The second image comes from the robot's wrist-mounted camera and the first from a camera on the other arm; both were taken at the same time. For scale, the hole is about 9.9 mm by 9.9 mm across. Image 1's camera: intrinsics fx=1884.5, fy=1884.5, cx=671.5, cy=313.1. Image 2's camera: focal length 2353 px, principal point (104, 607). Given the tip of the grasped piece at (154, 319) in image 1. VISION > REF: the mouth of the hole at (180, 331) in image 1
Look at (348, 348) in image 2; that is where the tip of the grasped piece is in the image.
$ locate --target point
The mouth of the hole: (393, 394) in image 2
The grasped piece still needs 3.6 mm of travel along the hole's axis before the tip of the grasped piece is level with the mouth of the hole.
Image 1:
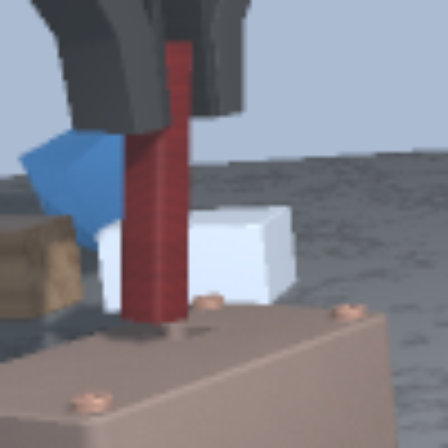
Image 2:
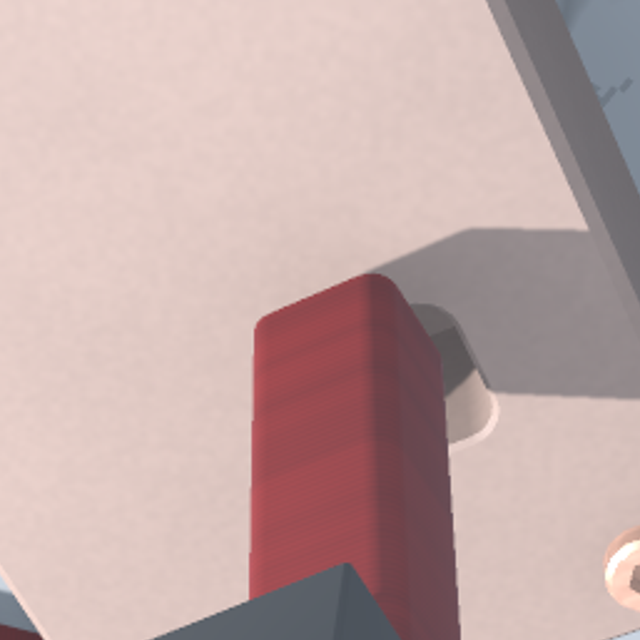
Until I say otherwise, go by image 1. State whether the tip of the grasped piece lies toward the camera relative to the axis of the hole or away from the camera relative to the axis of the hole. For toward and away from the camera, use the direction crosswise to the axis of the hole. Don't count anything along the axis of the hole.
toward
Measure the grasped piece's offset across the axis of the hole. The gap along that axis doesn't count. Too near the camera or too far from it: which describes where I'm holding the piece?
Too near the camera.
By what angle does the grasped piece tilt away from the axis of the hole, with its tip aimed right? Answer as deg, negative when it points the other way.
-7
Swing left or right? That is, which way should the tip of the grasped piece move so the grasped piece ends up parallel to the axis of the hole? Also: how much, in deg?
right, 7°
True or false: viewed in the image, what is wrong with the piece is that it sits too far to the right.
False
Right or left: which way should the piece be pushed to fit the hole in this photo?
It should be pushed to the right.
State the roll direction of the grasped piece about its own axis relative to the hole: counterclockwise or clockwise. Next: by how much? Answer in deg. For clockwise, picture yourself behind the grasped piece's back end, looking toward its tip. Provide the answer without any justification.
counterclockwise, 3°
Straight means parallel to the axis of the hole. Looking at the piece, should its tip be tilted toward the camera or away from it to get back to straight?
away
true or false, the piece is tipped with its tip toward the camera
true
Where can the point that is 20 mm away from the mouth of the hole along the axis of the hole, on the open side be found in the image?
(168, 217)
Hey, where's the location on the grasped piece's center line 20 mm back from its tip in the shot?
(156, 200)
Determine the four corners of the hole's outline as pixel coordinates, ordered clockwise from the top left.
(138, 336), (178, 323), (221, 327), (183, 339)
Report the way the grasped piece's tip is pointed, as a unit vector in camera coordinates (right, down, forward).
[-0.05, 0.99, 0.13]
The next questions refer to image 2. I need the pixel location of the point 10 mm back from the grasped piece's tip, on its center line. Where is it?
(351, 469)
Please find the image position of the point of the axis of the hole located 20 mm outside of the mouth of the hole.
(403, 607)
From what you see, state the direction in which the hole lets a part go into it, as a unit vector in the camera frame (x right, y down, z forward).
[0.07, -0.62, 0.78]
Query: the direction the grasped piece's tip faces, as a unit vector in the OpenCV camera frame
[0.06, -0.72, 0.69]
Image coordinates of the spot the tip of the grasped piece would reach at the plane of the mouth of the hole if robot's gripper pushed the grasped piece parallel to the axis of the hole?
(347, 314)
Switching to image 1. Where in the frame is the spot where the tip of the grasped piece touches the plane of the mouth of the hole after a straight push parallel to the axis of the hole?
(156, 339)
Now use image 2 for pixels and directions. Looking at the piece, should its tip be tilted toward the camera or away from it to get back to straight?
away
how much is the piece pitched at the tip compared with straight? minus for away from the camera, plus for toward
+8°
